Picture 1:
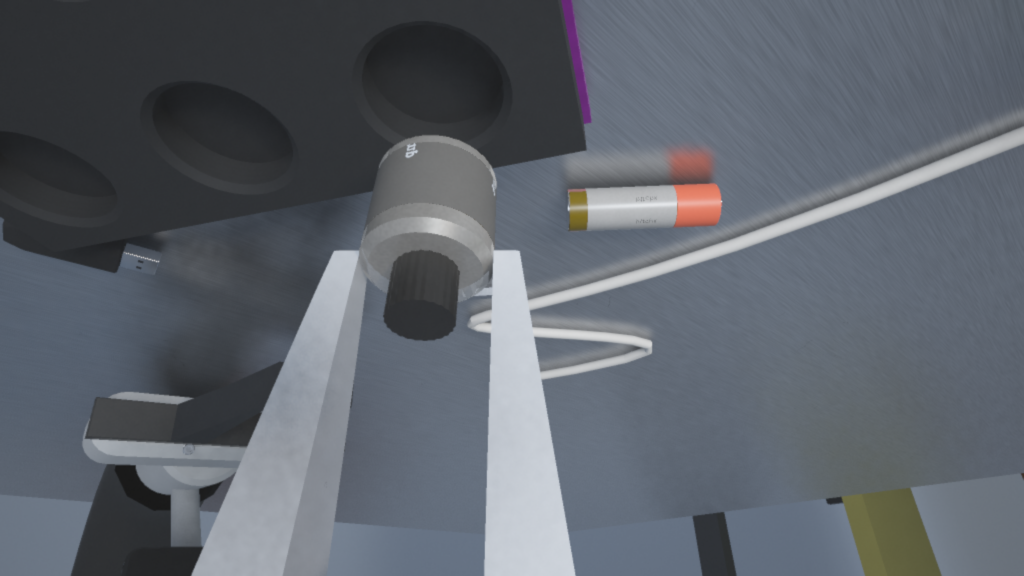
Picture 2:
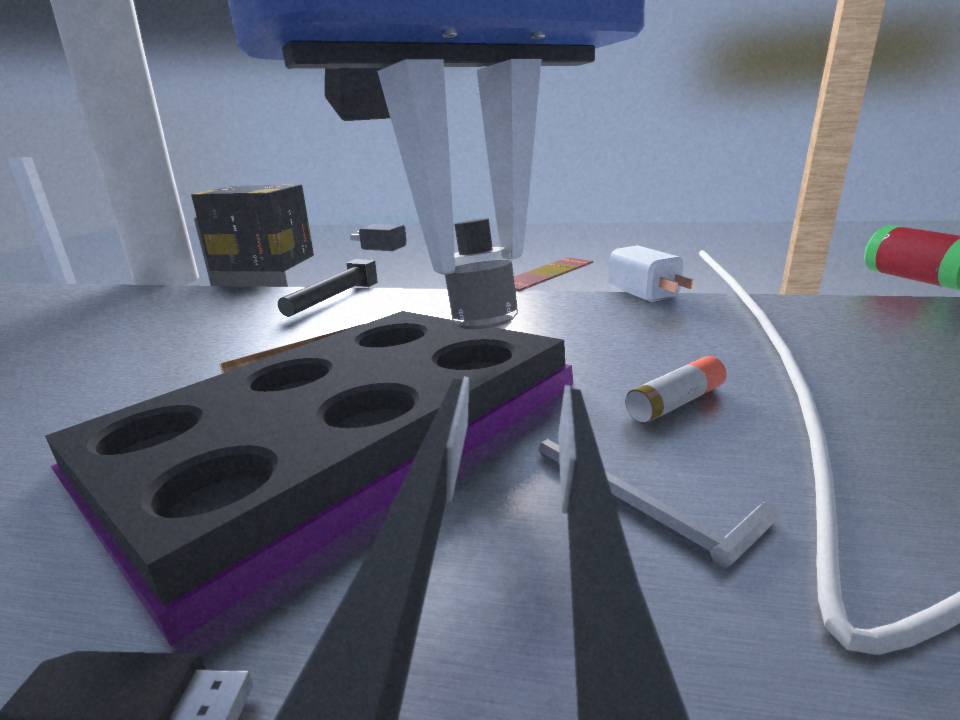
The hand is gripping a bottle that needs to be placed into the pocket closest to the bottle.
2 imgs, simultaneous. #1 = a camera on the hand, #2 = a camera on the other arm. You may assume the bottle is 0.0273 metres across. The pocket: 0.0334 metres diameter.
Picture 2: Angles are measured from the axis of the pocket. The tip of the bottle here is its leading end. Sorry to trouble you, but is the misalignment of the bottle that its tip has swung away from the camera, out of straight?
No
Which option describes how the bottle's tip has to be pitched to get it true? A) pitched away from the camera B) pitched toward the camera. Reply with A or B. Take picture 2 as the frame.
A
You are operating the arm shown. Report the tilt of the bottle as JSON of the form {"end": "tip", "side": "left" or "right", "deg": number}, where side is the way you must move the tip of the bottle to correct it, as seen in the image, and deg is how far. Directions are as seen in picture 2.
{"end": "tip", "side": "left", "deg": 3}
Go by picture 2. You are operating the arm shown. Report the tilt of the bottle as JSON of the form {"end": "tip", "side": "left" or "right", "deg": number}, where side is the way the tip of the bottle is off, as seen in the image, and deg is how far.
{"end": "tip", "side": "right", "deg": 3}
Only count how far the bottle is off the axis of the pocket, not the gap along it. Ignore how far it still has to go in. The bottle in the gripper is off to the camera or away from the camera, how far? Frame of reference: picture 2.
To the camera, 8.0 mm.
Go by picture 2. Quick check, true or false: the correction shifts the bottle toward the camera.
False
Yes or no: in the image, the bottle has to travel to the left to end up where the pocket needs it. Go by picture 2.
Yes
